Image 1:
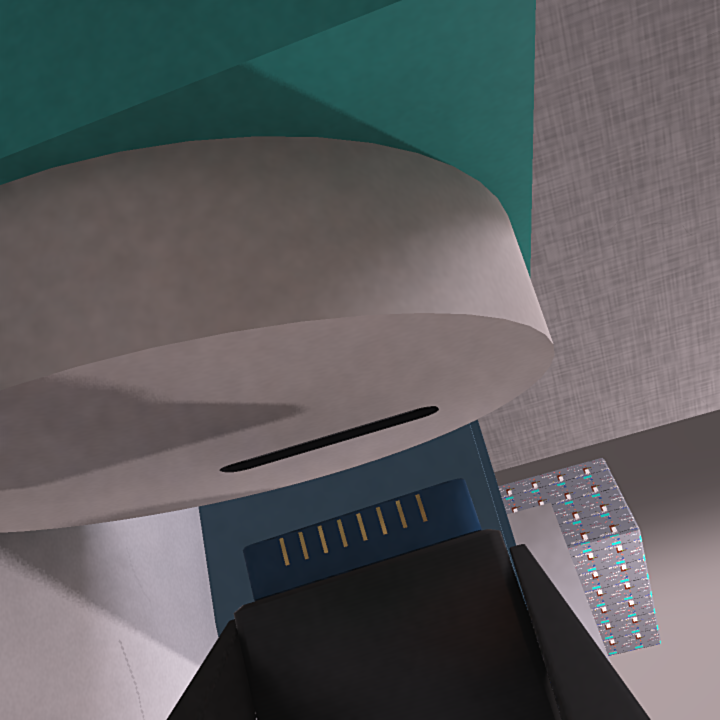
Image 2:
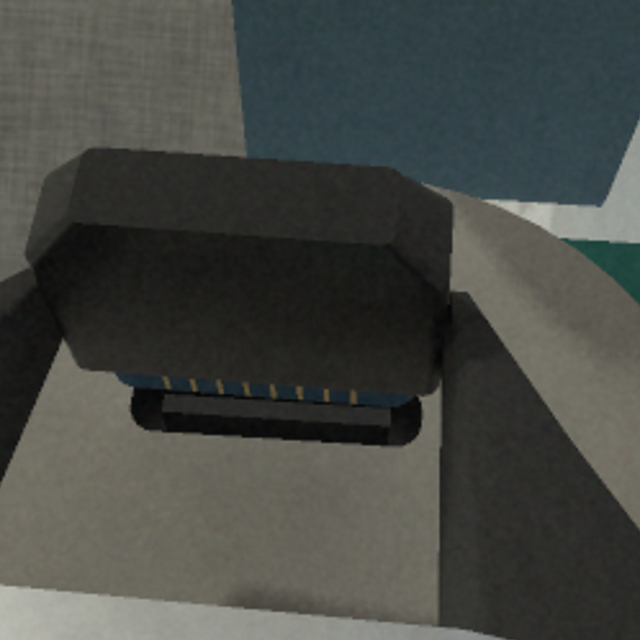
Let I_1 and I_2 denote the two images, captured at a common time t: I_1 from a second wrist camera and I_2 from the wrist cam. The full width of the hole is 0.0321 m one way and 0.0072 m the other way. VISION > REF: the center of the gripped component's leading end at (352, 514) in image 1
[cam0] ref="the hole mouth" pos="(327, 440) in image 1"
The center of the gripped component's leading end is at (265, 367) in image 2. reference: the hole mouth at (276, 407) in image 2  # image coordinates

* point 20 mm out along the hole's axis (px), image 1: (363, 586)
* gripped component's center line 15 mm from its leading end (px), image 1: (385, 628)
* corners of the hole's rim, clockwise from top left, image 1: (212, 469), (435, 403), (441, 412), (233, 473)
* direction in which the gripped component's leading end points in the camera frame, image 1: [-0.28, -0.91, 0.31]
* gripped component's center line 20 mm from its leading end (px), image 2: (250, 280)
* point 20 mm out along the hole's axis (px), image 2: (273, 329)
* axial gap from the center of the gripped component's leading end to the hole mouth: 10.6 mm
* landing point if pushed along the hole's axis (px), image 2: (268, 406)
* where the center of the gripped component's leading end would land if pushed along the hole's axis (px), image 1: (334, 438)

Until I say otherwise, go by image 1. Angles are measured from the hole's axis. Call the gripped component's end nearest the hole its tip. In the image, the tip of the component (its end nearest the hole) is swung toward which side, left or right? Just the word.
left

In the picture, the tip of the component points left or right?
left

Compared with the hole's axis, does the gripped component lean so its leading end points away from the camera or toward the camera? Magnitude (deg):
away, 1°

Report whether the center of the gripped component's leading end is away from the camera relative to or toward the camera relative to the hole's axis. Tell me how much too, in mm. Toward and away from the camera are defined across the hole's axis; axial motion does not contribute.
toward, 0.2 mm

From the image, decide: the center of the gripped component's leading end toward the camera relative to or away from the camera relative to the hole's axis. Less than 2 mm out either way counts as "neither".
neither

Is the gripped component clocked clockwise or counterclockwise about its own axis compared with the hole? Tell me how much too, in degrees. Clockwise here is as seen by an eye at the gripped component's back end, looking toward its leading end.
clockwise, 2°
